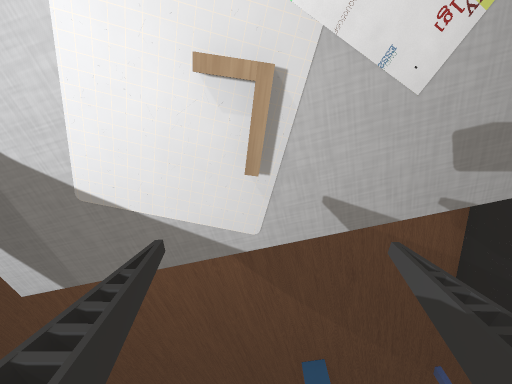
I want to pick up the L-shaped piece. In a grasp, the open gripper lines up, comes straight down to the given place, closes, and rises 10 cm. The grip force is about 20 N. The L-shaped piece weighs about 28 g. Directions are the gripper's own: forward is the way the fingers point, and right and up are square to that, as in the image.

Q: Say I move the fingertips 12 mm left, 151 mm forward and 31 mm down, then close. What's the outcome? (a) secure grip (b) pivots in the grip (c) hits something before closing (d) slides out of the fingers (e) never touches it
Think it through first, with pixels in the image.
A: Open fingertips: (208, 177) and (296, 178)
Their height above the table: 7 mm
Way in: clear.
Between the pads: nothing. They close 5 mm to the side of it.
Answer: e

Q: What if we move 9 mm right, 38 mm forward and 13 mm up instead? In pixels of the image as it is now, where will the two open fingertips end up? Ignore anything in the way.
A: (201, 182) and (375, 184)

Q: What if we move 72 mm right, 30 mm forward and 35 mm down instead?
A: (308, 258) and (463, 260)
